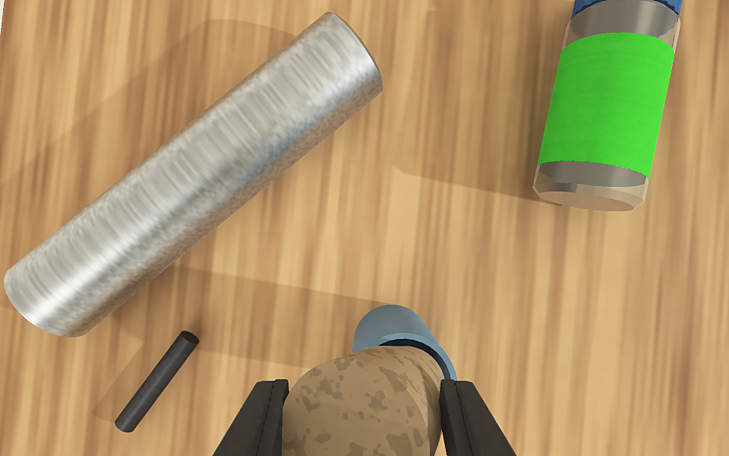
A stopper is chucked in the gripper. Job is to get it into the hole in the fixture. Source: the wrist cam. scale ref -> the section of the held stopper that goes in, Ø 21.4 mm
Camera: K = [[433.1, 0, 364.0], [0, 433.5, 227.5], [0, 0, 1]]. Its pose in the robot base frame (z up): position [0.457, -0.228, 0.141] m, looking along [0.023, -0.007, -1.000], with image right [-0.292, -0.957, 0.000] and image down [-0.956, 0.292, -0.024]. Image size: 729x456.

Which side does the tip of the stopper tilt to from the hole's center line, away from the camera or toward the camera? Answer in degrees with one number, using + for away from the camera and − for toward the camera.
11
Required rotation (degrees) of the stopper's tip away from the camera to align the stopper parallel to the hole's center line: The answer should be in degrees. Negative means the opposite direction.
-11
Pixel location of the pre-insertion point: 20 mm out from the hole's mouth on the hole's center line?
(413, 426)
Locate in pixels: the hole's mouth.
(403, 387)
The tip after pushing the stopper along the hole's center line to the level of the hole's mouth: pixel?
(406, 380)
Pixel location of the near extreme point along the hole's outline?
(390, 340)
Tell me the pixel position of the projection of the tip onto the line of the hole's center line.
(404, 392)
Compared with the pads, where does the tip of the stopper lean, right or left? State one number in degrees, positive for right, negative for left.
19
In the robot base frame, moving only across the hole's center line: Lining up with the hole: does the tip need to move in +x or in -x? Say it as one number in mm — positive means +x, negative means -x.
-1.4
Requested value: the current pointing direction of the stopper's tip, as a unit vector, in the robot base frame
[-0.19, -0.28, -0.94]
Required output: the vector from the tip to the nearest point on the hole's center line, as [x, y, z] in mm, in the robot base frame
[-1.4, 1.3, 0.0]
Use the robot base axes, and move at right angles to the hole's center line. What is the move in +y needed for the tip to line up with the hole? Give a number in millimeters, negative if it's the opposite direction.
1.3
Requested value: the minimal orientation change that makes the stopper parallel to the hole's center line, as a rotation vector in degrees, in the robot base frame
[16, -11, 0]
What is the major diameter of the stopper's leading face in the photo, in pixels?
79 px
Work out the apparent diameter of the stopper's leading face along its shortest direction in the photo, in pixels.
71 px
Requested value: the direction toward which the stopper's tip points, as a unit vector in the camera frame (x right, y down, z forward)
[0.32, 0.12, 0.94]
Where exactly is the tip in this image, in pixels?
(408, 384)
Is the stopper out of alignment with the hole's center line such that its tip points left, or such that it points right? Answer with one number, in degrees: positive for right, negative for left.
16
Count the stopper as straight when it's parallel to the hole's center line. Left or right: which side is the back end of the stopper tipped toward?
Left
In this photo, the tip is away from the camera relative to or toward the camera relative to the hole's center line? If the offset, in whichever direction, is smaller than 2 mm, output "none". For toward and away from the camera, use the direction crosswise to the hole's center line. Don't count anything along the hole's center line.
none
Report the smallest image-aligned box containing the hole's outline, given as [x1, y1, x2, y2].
[354, 339, 451, 436]
